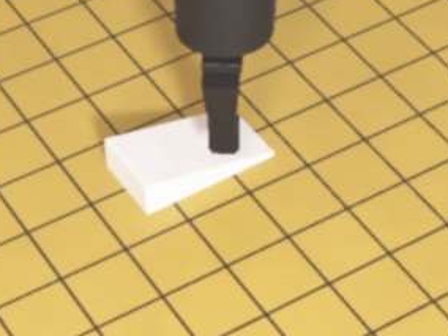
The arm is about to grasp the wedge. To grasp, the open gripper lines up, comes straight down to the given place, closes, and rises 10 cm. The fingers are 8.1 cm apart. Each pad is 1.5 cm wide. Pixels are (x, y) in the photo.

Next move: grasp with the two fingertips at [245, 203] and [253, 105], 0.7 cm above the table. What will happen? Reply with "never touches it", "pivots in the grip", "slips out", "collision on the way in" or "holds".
slips out
